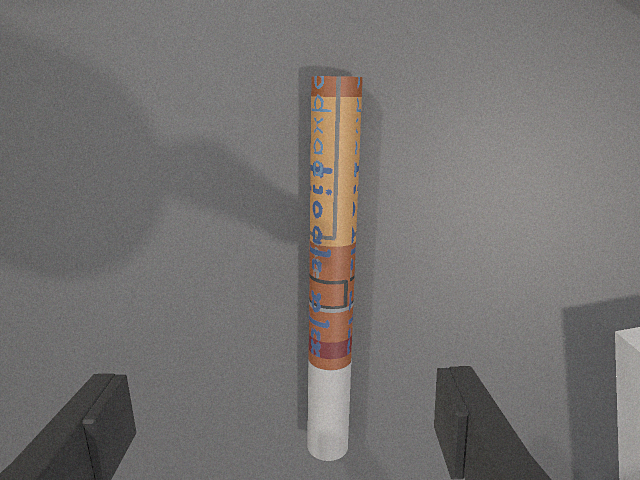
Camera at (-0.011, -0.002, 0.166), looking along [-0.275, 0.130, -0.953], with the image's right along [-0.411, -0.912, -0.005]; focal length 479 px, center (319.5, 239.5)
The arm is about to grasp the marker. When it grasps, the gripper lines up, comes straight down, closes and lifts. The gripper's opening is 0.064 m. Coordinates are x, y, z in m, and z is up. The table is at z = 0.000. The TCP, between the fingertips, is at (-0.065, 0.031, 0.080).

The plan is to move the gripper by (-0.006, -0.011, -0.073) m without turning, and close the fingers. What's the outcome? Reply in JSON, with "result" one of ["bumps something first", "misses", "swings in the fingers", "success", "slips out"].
{"result": "success"}
